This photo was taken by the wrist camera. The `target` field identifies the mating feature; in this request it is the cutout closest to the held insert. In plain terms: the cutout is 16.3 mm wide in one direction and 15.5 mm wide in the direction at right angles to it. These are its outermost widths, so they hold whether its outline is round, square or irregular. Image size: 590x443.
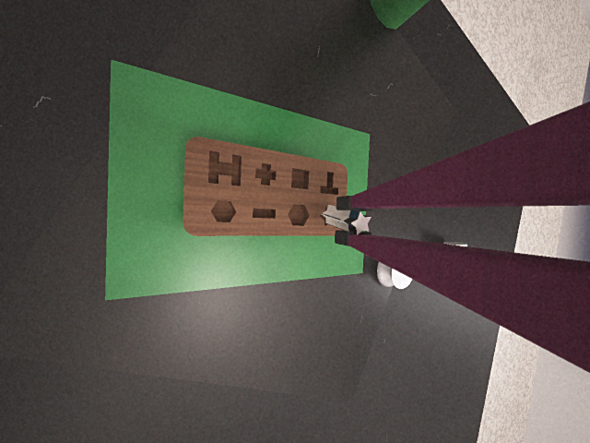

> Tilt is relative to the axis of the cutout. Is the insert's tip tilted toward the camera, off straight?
No.

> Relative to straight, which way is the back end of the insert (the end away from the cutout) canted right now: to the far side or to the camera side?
Camera side

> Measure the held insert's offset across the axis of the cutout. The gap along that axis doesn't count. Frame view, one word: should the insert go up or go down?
down

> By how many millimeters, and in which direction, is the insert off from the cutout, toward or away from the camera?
2.1 mm toward the camera

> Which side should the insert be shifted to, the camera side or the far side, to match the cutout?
The far side, 2.1 mm.

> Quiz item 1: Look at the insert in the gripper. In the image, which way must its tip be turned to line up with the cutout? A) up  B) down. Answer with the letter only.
B

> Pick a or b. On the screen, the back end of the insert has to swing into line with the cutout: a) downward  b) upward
b
